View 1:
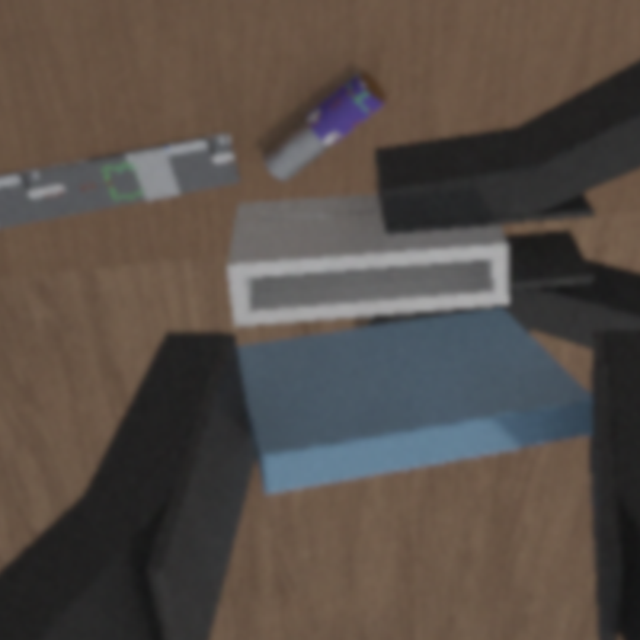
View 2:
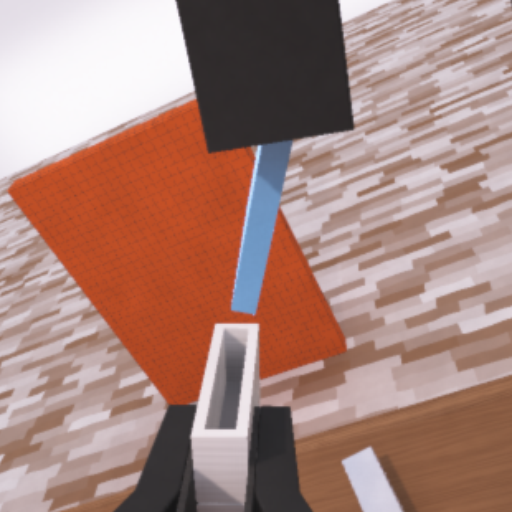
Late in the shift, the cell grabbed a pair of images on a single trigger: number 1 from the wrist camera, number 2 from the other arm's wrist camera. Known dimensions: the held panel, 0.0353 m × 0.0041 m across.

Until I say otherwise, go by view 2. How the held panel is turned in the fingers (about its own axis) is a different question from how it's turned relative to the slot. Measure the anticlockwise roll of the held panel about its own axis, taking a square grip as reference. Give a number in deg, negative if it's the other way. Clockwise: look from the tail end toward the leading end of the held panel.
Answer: +3
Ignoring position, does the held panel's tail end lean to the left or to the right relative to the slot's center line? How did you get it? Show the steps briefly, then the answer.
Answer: Leading end at (250, 255)
20 mm back along its center line: (270, 156)
If it were straight, that would be at (248, 147)
The difference has a component of 20.9 px to the right
At about 5.9 px/mm, that's 20.9 / 5.9 = 3.5 mm
Its tail end leans asin(3.5 / 20) = 10° that way, so its leading end points to the left
So: right
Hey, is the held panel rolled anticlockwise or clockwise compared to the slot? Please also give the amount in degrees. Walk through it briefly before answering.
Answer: Across its leading end, its midline runs from (239, 253) to (261, 257)
Matched to the slot, that would run from (239, 253) to (261, 257)
So it's rolled about 0°
So: 0 deg
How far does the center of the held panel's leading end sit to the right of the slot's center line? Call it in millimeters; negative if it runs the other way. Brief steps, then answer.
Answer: Leading end at (250, 255), slot at (229, 372)
Gap along the axis ≈ 26.1 mm
Pushed straight in, it lands at (253, 372)
Its miss has a component of 23.9 px to the right
Scale that way ≈ 4.88 px/mm
Offset = 23.9 / 4.88 = 4.9 mm
So: +4.9
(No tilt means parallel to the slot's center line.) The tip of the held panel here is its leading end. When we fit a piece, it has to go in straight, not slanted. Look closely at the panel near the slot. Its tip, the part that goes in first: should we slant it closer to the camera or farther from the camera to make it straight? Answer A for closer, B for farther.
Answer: A
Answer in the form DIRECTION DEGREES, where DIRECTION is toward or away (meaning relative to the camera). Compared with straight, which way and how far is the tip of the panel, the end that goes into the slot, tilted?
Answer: away 10
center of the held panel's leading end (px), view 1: (372, 340)
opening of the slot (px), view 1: (371, 284)
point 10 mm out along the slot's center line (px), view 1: (373, 316)
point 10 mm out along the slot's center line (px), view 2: (227, 330)
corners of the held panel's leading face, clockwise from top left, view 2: (247, 207), (266, 210), (255, 315), (230, 311)
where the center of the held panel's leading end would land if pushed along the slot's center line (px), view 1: (367, 255)
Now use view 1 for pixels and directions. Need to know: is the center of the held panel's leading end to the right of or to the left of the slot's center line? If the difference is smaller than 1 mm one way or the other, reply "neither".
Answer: neither
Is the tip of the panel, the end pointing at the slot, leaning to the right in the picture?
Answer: No
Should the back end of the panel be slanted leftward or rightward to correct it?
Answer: It should be slanted leftward.
